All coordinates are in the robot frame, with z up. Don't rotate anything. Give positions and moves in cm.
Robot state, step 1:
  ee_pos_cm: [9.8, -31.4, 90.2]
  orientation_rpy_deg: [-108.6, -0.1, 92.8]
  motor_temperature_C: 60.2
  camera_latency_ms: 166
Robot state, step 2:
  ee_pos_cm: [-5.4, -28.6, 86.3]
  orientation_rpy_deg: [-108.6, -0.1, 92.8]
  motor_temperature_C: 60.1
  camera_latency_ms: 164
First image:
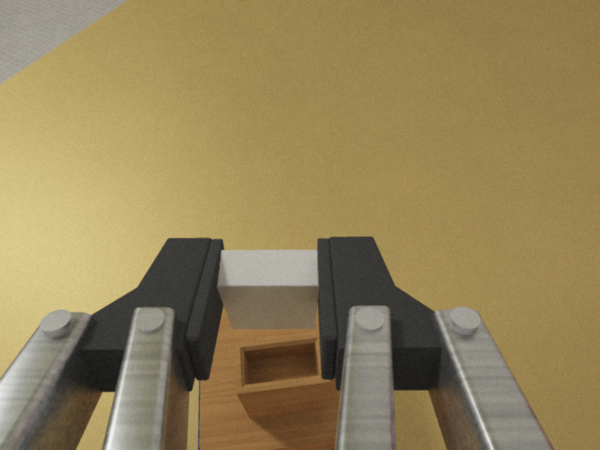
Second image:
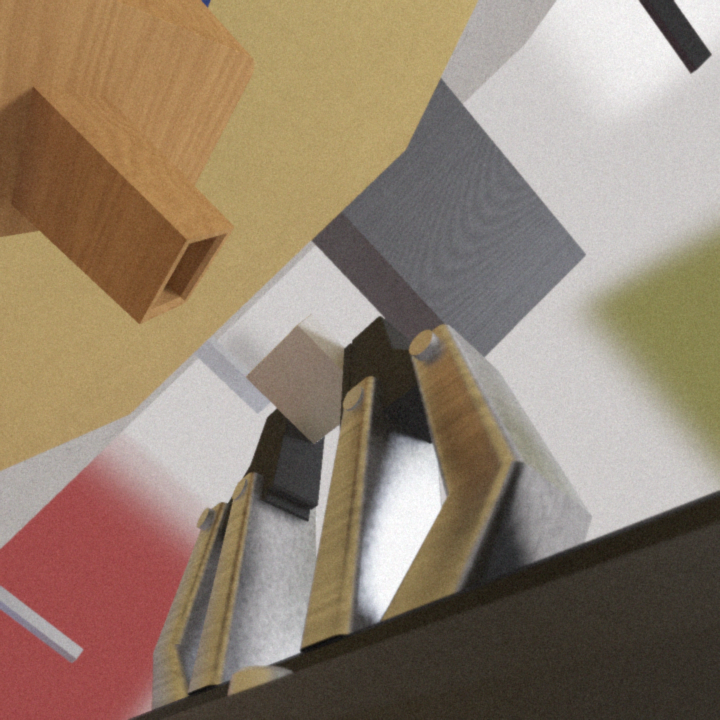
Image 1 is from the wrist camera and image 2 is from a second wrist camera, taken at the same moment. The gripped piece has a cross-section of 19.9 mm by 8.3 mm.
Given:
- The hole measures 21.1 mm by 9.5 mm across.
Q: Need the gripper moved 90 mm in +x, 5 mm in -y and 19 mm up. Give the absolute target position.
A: [3.6, -29.1, 88.2]
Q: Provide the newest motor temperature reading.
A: 60.1 C
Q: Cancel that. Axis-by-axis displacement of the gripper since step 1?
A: [-15.2, 2.8, -3.9]
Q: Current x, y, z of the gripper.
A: [-5.4, -28.6, 86.3]
